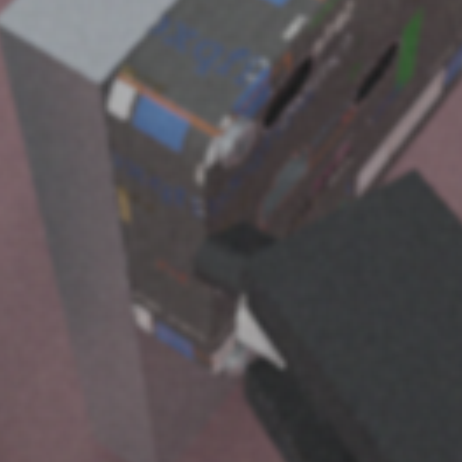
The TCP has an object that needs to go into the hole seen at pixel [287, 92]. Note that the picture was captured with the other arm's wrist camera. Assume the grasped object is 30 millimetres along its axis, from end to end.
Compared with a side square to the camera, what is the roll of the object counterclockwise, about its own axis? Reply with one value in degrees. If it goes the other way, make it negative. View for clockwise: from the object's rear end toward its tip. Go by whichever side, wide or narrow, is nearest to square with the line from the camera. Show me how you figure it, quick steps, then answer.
Across its tip, its midline runs from [217, 272] to [225, 226]
Square to the camera, that would run from [207, 273] to [234, 226]
So it's rolled about 35° counterclockwise
=> 35
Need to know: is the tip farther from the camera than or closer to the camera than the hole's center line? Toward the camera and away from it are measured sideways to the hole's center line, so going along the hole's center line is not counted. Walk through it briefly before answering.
Tip at [221, 250], hole at [287, 92]
Gap along the axis ≈ 5.4 mm
Pushed straight in, it lands at [187, 229]
Its miss has a component of 15.7 px closer to the camera
Scale that way ≈ 2.39 px/mm
Offset = 15.7 / 2.39 = 6.6 mm
=> closer
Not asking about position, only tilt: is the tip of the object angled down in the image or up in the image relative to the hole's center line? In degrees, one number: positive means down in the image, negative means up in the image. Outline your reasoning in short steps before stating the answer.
Tip at [221, 250]
10 mm back along its center line: [280, 283]
If it were straight, that would be at [284, 289]
The difference has a component of 4.3 px up in the image
At about 7.85 px/mm, that's 4.3 / 7.85 = 0.5 mm
Its rear end leans asin(0.5 / 10) = 3° that way, so its tip points down in the image
=> 3
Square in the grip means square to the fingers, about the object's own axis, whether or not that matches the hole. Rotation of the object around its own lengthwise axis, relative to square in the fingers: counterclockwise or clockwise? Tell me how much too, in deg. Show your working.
Across its tip, its midline runs from [217, 272] to [225, 226]
Square in the fingers, that would run from [226, 265] to [215, 233]
So it's rolled about 30° clockwise
=> clockwise, 30°
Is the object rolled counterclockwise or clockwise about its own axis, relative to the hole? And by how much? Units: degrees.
clockwise, 30°
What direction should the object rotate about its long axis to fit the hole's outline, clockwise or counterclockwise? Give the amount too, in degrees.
counterclockwise, 30°
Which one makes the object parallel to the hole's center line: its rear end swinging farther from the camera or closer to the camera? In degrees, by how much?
farther, 13°
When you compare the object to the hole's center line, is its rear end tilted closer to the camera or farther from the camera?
closer
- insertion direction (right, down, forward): [-0.80, -0.51, 0.33]
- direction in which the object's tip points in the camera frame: [-0.73, -0.43, 0.53]
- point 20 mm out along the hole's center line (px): [415, 164]
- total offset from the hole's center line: 23.3 mm
